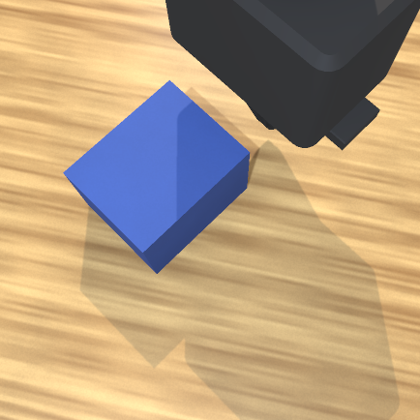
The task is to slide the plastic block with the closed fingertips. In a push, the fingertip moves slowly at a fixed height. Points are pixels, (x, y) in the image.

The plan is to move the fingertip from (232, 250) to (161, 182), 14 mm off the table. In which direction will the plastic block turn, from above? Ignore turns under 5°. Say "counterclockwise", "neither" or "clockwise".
neither
